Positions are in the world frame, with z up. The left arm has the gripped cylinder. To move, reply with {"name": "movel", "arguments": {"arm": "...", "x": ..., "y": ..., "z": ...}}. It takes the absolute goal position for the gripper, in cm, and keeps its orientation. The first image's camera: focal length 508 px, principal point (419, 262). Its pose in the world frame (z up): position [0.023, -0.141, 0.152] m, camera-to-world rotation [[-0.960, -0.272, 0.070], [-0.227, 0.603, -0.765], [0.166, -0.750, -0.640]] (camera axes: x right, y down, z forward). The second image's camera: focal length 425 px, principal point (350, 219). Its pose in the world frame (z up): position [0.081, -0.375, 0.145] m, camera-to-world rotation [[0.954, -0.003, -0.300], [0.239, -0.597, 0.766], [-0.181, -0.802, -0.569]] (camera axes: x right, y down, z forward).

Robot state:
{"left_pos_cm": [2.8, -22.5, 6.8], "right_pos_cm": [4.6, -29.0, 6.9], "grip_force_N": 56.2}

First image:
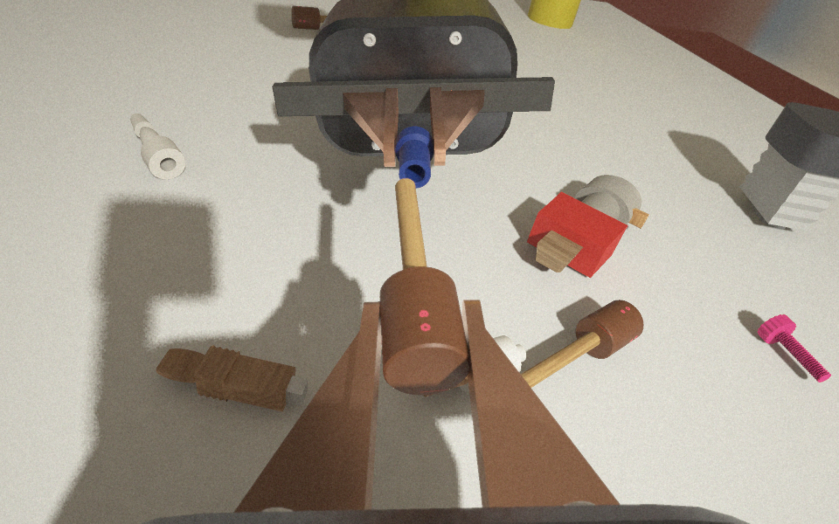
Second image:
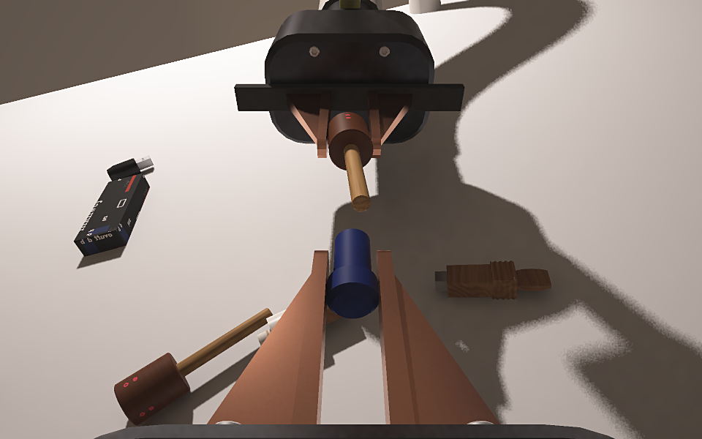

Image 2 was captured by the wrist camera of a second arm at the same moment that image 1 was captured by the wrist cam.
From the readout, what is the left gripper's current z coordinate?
6.8 cm
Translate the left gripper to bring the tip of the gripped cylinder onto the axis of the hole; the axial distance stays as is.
{"name": "movel", "arguments": {"arm": "left", "x": 2.5, "y": -22.6, "z": 6.5}}
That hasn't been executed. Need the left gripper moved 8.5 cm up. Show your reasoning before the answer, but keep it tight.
Now at [2.8, -22.5, 6.8]
Move by [0.0, 0.0, 8.5]
x: 2.8 + 0.0 = 2.8
y: -22.5 + 0.0 = -22.5
z: 6.8 + 8.5 = 15.3
So: {"name": "movel", "arguments": {"arm": "left", "x": 2.8, "y": -22.5, "z": 15.3}}
